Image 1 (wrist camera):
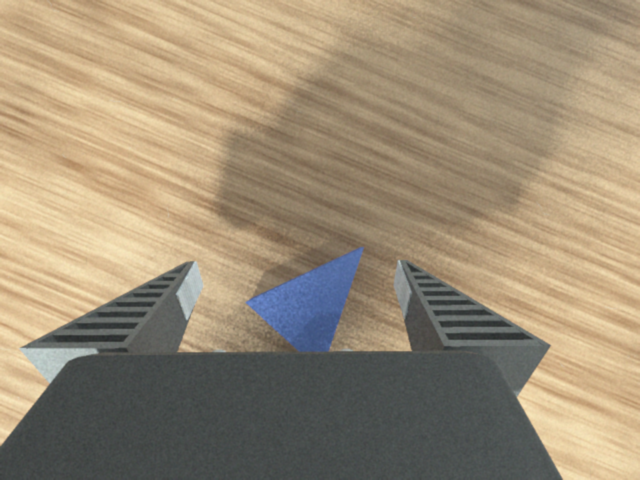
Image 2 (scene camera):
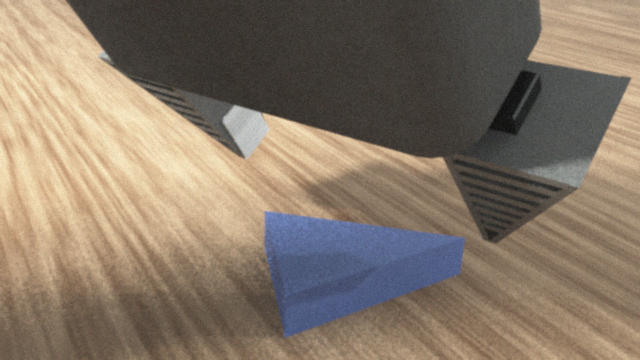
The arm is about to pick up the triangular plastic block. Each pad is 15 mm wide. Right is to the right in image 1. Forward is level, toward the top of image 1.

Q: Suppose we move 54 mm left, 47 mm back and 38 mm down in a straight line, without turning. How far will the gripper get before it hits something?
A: About 34 mm
